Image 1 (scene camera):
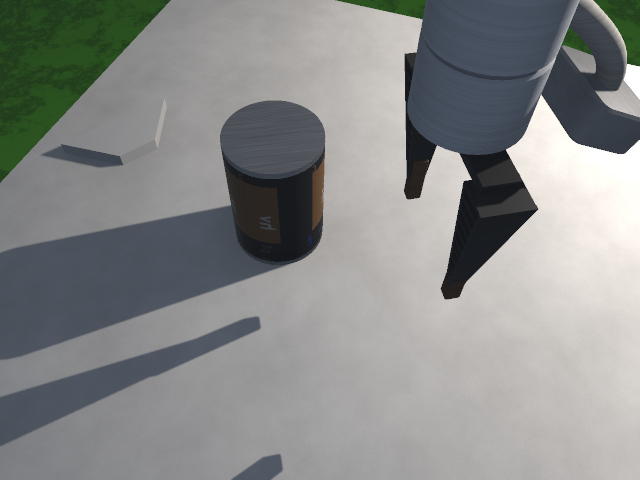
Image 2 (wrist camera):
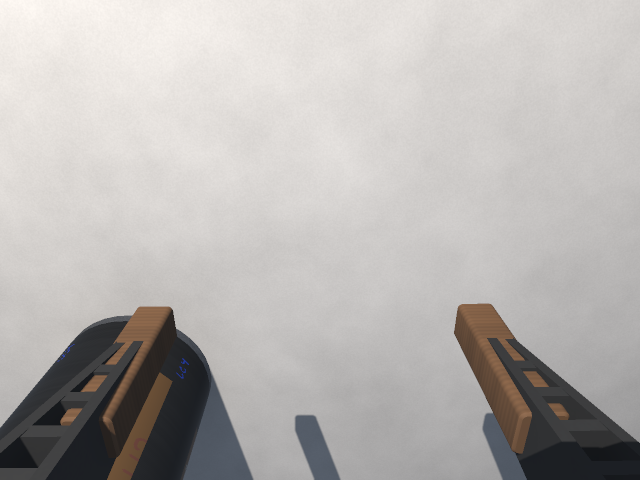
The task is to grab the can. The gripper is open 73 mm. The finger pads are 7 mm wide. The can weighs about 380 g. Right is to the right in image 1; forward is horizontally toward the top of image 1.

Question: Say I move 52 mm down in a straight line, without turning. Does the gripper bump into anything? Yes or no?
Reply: No
